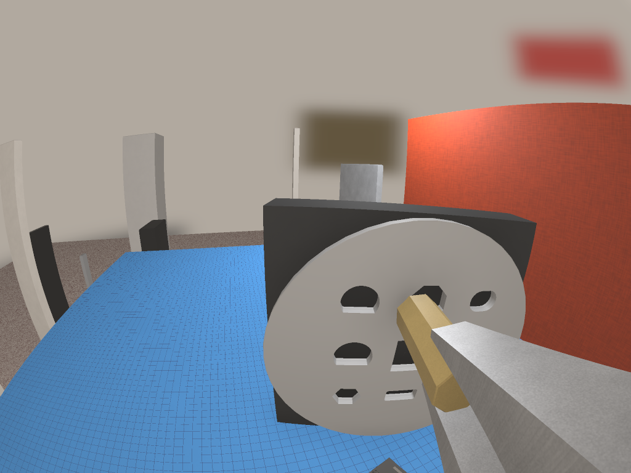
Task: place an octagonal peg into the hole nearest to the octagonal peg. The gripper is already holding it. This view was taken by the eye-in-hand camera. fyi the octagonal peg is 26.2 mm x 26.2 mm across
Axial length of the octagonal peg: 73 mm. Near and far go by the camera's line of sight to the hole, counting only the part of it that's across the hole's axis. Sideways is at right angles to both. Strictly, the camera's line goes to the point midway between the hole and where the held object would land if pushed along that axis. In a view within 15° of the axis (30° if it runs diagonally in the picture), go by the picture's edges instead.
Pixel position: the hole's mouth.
[427, 303]
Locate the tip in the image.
[416, 313]
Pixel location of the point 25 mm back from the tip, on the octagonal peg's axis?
[428, 332]
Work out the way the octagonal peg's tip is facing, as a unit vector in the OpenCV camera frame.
[0.06, -0.19, 0.98]
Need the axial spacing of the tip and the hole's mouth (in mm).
6.0 mm
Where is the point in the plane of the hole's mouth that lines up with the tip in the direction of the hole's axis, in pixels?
[413, 308]
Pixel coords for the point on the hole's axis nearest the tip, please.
[430, 308]
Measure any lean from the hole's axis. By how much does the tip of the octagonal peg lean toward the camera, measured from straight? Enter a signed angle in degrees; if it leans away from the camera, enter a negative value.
-4°
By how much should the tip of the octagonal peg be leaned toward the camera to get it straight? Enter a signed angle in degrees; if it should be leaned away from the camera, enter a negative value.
4°
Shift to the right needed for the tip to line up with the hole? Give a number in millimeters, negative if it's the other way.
9.7
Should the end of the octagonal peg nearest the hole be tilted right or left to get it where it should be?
right
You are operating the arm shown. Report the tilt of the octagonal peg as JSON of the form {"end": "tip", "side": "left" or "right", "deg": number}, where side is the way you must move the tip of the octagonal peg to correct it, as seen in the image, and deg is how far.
{"end": "tip", "side": "right", "deg": 3}
